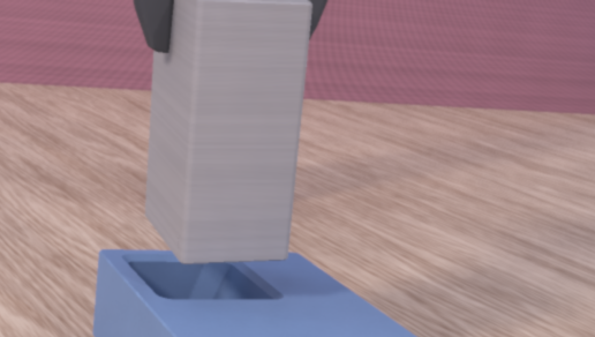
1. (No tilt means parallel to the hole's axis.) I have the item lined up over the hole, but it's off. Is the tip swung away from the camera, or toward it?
Away from the camera.
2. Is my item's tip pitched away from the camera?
Yes.
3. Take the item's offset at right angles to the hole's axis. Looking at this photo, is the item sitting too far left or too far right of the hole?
It's sitting too far right.
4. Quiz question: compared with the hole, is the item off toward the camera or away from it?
Toward it
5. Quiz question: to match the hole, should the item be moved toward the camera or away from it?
Away from it
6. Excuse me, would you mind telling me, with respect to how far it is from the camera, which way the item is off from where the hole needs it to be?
Too near the camera
